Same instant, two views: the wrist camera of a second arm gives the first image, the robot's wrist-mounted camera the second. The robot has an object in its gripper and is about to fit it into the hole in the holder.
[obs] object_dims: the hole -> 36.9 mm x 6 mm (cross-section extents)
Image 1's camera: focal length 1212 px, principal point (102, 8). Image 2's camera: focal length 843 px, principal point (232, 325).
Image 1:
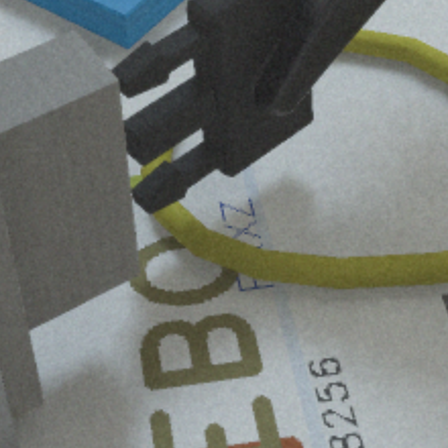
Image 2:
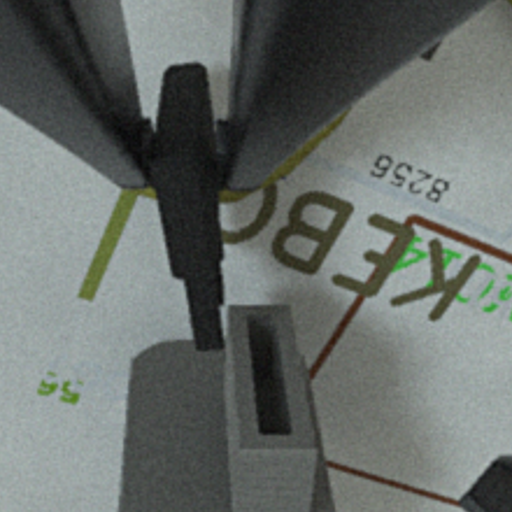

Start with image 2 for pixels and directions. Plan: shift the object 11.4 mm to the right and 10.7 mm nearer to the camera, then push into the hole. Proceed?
No. Tilt the object's tail end 8° to the right and 3° further from the camera, pivoting on its leading end. Twist it 2° anticlockwise, as seen from its tail end. Then make that move, and guide it straight in.
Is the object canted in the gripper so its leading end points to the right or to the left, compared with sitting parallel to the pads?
Right
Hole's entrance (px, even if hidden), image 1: (110, 157)
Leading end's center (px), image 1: (130, 146)
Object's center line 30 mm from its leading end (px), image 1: (258, 62)
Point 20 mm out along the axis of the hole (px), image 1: (216, 107)
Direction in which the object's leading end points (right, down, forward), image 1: [-0.79, 0.47, -0.40]
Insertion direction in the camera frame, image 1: [-0.87, 0.37, -0.32]
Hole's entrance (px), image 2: (267, 369)
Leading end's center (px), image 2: (211, 297)
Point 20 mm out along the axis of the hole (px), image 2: (273, 280)
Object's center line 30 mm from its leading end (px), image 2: (188, 158)
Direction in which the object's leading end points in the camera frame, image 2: [0.11, 0.79, 0.61]
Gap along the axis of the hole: 8.7 mm
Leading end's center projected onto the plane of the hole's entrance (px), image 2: (210, 333)
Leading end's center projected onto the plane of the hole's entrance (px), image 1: (86, 166)
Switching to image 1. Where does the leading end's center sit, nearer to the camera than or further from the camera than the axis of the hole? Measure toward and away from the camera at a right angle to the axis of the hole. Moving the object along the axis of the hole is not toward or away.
Further
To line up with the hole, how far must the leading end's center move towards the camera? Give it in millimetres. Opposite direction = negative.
15.7
